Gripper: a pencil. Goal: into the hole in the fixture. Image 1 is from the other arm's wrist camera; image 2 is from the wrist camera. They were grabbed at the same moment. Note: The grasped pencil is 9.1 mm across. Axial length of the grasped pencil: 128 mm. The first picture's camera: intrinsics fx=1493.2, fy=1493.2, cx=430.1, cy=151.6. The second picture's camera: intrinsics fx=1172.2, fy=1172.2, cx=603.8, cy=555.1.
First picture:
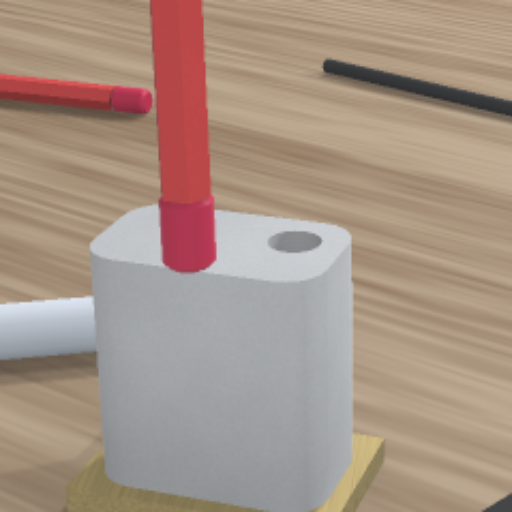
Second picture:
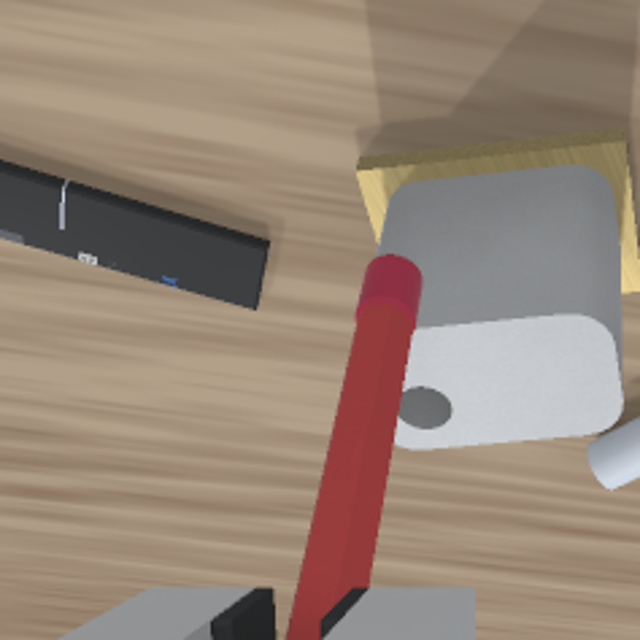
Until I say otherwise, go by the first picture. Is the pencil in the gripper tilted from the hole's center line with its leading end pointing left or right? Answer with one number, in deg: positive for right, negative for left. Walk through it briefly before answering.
Leading end at (189, 264)
30 mm back along its center line: (180, 95)
If it were straight, that would be at (182, 94)
The difference has a component of 1.3 px left
At about 6.27 px/mm, that's 1.3 / 6.27 = 0.2 mm
Its tail end leans asin(0.2 / 30) = 0° that way
So: 0

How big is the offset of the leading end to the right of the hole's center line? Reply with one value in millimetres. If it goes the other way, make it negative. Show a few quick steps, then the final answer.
Leading end at (189, 264), hole at (294, 241)
Gap along the axis ≈ 10.2 mm
Pushed straight in, it lands at (192, 318)
Its miss has a component of 104.5 px left
Scale that way ≈ 5.55 px/mm
Offset = 104.5 / 5.55 = 18.8 mm
So: -18.8

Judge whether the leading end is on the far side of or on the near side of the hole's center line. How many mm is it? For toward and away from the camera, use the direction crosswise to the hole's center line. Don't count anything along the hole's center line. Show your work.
The first picture: leading end at (189, 264), hole at (294, 241)
The second picture: leading end at (394, 275), hole at (423, 408)
Let g be the gap along the axis, d the offset away from the first picture's camera, and s the offset to the right in the first picture
s ≈ -18.8 mm
In the first picture it looks -3.4 mm out along the axis: 0.92 g + 0.4 d + 0.01 s = -3.4
In the second picture it looks -7.6 mm across the axis (right is positive): 0.68 d - 0.73 s = -7.6
Solving: g = 10.1 mm, d = -31.4 mm
So: 31.4 mm to the near side
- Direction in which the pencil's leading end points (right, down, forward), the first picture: [-0.01, 0.94, 0.35]
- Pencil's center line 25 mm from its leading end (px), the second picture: (374, 377)
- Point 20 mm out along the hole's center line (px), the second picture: (412, 484)
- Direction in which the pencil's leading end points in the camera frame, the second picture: [0.00, -0.74, 0.67]
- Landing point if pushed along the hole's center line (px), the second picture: (402, 238)
